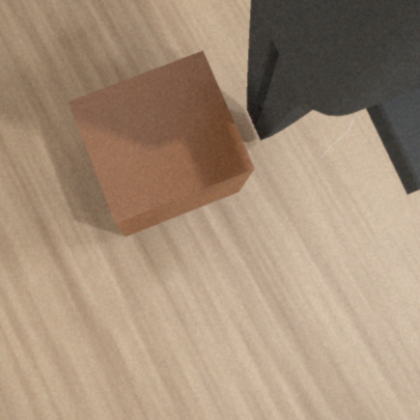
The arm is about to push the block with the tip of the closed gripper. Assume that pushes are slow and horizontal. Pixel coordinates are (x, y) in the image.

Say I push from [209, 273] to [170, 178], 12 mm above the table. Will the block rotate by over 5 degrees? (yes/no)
no
